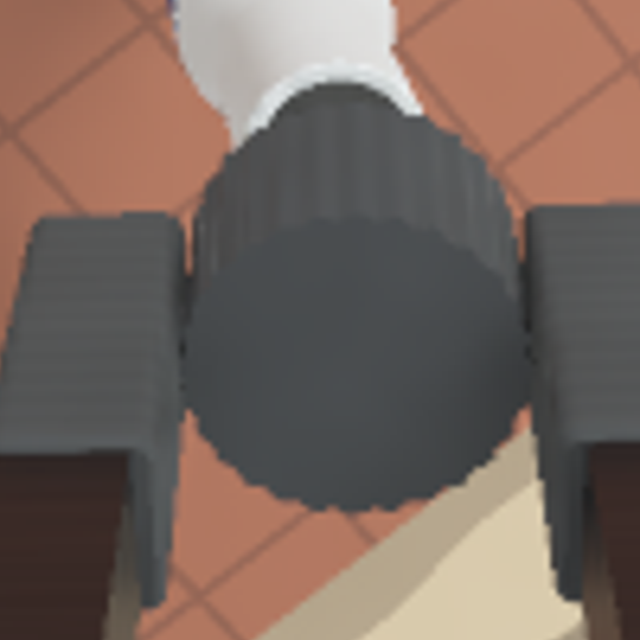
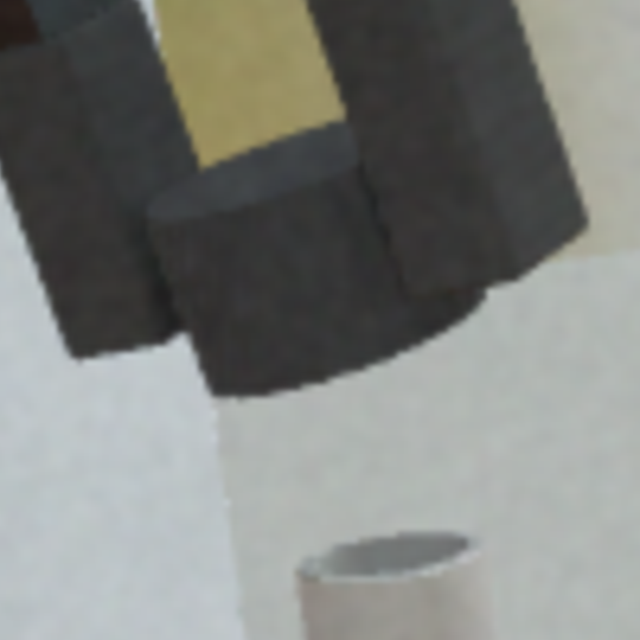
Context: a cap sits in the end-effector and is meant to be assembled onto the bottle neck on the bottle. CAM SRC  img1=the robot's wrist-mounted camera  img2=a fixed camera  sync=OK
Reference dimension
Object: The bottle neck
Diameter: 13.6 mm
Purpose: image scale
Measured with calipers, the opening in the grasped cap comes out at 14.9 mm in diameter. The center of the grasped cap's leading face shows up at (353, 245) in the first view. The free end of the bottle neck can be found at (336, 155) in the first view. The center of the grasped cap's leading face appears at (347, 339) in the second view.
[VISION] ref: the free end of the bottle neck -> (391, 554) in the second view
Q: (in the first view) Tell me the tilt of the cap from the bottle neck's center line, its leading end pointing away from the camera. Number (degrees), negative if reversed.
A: -6
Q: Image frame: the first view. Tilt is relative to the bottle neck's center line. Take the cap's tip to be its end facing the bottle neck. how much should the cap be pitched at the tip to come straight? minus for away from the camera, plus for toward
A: -6°
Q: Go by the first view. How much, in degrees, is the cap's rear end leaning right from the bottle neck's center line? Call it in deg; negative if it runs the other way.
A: -10
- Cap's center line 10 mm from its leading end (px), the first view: (355, 336)
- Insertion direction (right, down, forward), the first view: [-0.13, -0.21, 0.97]
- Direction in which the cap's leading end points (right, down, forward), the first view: [0.00, -0.36, 0.93]
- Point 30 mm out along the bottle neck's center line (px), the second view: (333, 134)
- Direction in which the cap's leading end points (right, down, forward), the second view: [0.31, 0.92, 0.26]
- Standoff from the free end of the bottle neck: 15.5 mm
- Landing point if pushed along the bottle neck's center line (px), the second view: (377, 554)
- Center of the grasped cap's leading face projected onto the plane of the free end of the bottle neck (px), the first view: (320, 157)
